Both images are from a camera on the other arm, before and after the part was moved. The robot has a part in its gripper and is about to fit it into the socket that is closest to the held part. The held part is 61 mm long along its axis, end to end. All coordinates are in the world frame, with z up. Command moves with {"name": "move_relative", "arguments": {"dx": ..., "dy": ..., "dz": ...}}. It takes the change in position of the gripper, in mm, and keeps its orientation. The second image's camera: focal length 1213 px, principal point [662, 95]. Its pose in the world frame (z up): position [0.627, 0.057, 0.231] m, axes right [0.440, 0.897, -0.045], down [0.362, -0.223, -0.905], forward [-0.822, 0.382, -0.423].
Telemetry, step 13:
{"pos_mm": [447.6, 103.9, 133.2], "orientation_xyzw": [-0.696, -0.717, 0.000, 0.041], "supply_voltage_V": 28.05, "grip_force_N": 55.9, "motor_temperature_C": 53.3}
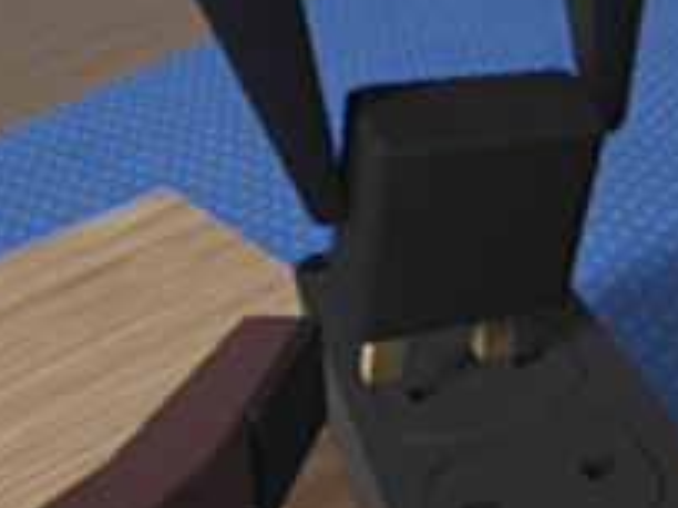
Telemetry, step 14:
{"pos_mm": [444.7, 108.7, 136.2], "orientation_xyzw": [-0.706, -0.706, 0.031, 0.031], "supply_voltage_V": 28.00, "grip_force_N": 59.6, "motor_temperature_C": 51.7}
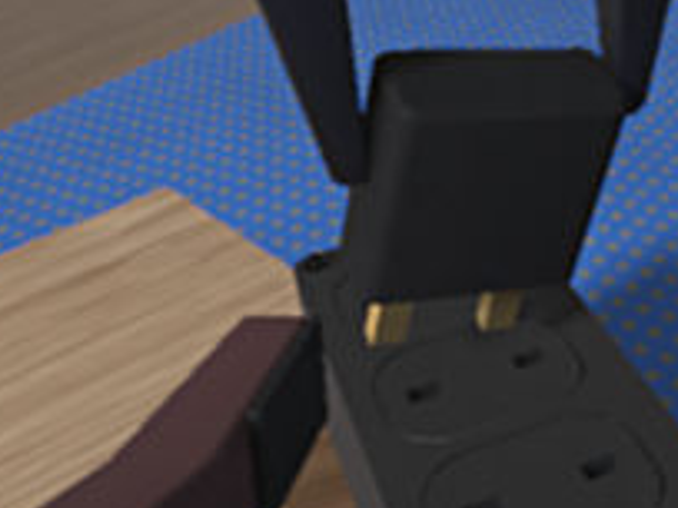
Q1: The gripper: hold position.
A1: {"name": "move_relative", "arguments": {"dx": 0.0, "dy": 0.0, "dz": 0.0}}

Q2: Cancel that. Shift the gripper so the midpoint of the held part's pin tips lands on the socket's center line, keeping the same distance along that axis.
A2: {"name": "move_relative", "arguments": {"dx": 0.0, "dy": 6.2, "dz": 0.0}}

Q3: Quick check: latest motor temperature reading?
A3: 51.7 C
